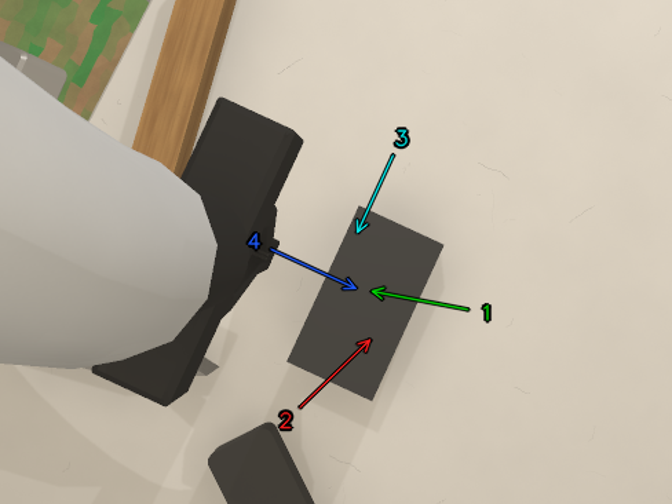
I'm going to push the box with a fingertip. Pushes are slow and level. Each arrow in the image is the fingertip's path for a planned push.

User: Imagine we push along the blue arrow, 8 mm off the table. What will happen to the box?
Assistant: It slides along with almost no turn.
